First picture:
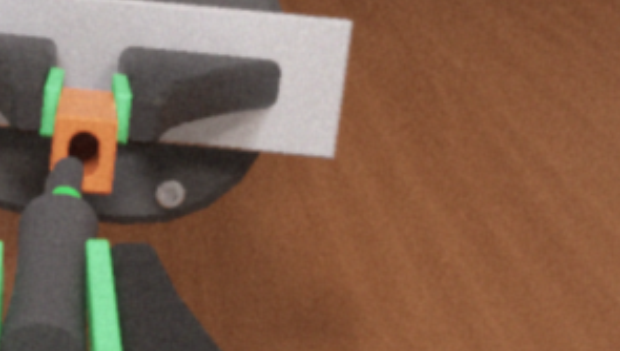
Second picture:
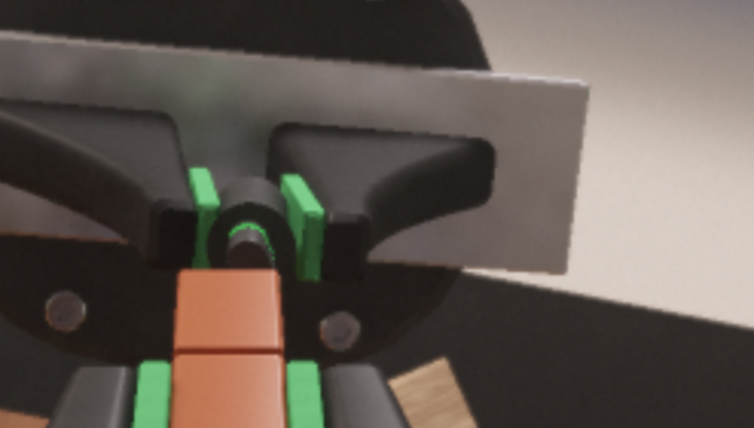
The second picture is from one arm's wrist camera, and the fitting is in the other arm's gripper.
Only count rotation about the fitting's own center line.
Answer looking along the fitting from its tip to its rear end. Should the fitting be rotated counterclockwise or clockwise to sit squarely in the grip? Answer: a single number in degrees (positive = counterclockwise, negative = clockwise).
-27
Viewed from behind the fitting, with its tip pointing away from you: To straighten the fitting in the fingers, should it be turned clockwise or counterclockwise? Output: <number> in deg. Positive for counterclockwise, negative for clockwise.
27
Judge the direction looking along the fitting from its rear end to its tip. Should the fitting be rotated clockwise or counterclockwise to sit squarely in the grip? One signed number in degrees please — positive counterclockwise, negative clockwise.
27
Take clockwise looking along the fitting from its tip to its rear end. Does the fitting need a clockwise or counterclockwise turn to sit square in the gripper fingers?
Clockwise
